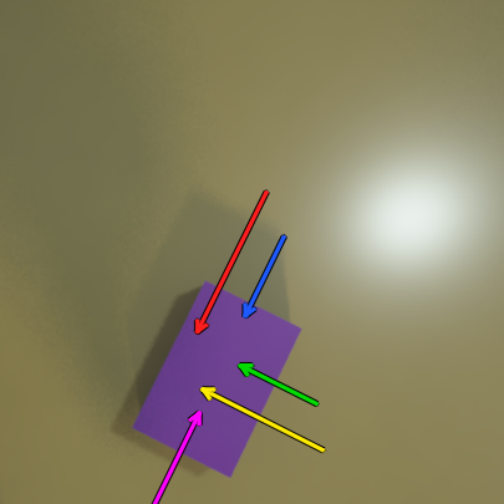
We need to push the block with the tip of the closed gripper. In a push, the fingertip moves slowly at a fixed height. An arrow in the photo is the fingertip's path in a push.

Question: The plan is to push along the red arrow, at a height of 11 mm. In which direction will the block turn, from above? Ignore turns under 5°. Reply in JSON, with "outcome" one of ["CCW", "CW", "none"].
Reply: {"outcome": "CCW"}
